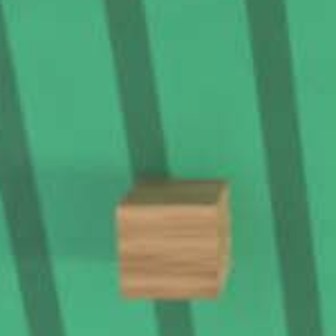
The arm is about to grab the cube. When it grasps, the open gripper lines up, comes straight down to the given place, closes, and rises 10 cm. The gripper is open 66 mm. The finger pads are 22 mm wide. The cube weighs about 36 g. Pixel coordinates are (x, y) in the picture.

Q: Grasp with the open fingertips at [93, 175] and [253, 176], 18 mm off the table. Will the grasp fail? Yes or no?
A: No
